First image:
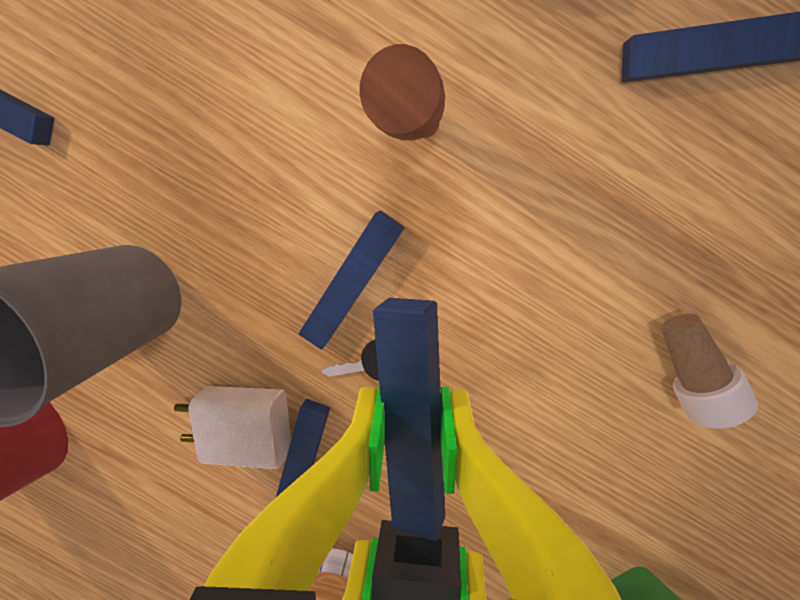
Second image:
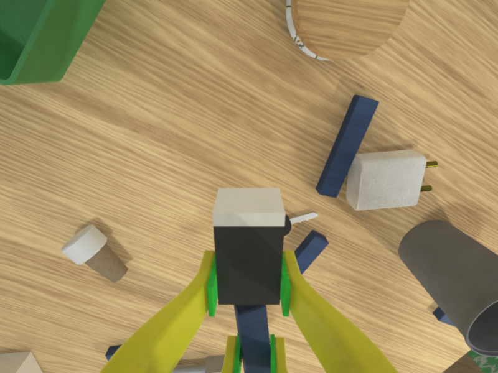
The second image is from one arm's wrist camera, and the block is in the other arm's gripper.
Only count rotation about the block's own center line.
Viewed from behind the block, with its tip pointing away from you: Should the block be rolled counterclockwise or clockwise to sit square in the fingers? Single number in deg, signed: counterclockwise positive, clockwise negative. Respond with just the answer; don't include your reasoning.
20
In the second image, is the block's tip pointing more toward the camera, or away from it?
Toward
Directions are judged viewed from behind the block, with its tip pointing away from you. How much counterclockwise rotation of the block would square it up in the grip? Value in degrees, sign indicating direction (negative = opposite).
20
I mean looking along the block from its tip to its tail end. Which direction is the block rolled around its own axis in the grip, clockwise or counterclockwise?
Counterclockwise
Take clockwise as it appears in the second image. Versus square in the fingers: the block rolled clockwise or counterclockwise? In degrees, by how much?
Counterclockwise, 20 deg
